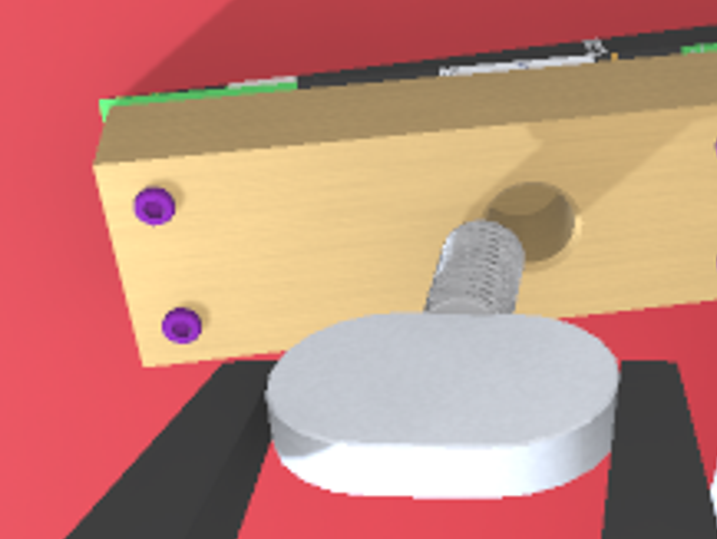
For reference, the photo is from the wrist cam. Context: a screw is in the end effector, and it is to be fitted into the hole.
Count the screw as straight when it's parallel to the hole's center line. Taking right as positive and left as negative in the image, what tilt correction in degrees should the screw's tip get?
-11°
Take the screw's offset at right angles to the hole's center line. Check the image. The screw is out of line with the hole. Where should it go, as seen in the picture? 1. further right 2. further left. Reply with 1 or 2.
1
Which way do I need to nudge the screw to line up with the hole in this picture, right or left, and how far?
Right, 6 mm
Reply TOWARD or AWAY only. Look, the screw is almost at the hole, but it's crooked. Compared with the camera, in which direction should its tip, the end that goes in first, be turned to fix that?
TOWARD
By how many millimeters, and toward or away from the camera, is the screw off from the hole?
1 mm away from the camera.
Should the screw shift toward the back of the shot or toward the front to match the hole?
Toward the front
